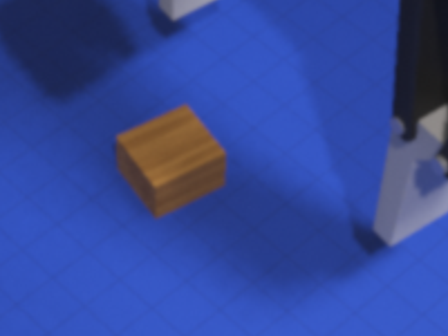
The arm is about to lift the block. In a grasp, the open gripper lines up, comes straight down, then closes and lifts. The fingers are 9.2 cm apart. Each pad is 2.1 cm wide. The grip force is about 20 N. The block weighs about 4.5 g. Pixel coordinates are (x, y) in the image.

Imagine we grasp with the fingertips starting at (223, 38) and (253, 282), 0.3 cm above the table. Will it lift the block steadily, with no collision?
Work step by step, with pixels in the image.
Way in: clear.
The fingers overlap it by 1.2 cm from their tips.
They meet a corner or a slope.
That's too steep for friction to hold.
Answer: No.
